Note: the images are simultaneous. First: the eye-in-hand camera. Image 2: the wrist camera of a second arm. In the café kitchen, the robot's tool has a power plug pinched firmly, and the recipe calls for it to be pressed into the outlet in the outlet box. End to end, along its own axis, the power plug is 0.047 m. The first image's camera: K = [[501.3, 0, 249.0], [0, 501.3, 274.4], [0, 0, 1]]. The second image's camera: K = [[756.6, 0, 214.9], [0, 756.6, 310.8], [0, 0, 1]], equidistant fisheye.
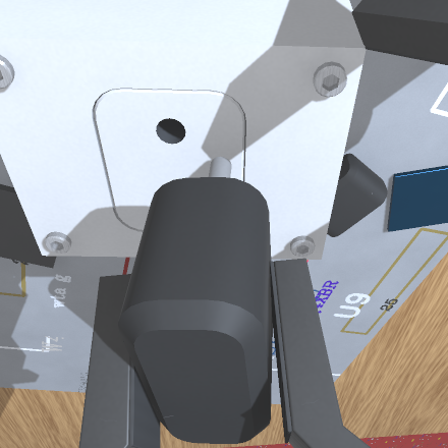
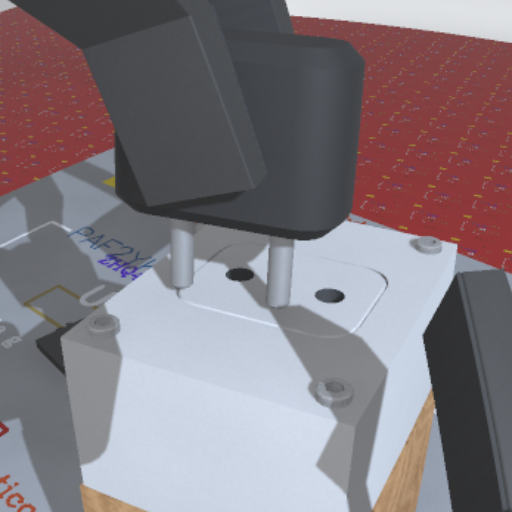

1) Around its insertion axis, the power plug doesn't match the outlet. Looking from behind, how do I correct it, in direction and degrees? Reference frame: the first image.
Clockwise by 6°

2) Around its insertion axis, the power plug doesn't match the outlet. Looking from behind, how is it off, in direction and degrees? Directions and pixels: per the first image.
Counter-clockwise by 6°

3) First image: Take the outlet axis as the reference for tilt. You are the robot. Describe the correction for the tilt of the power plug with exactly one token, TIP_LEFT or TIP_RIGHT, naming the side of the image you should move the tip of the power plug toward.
TIP_LEFT

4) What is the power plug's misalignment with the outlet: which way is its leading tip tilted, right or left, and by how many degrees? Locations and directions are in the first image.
Right, 4 degrees

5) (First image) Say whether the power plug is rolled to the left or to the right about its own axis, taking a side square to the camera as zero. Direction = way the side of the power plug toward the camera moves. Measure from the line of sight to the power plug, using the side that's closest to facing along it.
left

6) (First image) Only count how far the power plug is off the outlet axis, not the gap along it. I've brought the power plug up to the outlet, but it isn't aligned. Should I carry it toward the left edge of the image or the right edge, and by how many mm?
The left edge, 11.4 mm

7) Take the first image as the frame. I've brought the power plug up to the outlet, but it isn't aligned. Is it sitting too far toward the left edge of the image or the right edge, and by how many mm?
The right edge, 11.4 mm

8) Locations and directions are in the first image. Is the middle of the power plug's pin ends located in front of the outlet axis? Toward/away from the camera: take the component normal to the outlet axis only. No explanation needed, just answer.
no
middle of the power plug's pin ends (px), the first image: (225, 200)
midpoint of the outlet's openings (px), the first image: (174, 170)
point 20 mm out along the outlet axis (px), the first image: (165, 238)
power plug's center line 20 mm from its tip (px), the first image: (217, 267)
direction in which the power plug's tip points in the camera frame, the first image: [0.05, -0.75, 0.66]
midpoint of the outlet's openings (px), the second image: (283, 284)
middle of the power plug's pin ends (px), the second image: (228, 294)
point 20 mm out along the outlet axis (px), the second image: (286, 187)
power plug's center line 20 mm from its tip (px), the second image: (232, 191)
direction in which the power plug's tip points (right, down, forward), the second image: [-0.03, 0.88, 0.47]
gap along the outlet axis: 1.7 mm
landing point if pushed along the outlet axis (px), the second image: (228, 302)
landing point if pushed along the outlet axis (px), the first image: (226, 195)
